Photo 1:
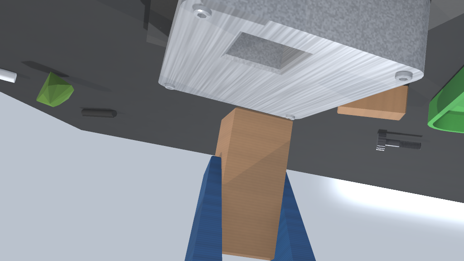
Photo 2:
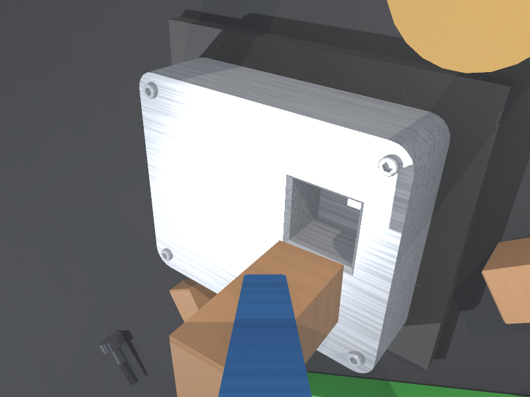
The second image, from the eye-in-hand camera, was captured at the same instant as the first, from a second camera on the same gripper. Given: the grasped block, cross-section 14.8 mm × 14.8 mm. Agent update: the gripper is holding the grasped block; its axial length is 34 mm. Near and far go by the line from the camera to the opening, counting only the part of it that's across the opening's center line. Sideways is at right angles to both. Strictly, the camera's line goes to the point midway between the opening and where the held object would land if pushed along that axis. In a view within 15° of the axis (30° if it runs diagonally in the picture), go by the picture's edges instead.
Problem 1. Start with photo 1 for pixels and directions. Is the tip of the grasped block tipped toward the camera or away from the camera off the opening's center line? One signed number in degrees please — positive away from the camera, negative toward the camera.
2
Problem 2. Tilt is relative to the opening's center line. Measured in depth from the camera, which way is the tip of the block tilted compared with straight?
Away from the camera
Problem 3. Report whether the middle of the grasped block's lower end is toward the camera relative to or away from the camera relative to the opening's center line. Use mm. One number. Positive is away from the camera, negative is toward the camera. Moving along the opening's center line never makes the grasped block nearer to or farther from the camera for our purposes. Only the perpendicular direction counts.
-11
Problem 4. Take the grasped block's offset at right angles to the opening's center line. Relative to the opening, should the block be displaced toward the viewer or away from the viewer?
Away from the viewer
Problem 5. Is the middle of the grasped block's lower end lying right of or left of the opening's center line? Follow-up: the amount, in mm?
right, 1 mm
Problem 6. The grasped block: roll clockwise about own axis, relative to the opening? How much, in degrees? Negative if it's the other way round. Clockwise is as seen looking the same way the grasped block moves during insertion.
-2
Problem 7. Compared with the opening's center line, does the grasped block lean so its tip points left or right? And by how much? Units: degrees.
left, 1°
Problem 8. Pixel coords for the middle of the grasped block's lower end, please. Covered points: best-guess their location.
(255, 118)
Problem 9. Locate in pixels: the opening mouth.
(263, 55)
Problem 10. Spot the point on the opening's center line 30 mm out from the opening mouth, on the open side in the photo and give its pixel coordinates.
(246, 152)
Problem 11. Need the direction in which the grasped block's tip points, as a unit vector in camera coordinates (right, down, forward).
[0.17, -0.96, 0.21]
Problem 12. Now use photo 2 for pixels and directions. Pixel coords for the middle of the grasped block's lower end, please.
(310, 279)
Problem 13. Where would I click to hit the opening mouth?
(319, 225)
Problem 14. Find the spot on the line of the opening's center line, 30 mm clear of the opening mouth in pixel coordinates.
(245, 286)
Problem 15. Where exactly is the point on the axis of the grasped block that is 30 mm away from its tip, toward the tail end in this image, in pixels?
(219, 375)
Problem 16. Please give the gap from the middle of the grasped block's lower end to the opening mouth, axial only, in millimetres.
22 mm
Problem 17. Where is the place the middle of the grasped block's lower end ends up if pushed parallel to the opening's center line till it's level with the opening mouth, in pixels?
(359, 232)
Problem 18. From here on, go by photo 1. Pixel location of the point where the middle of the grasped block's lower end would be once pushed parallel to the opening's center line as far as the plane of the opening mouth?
(269, 40)
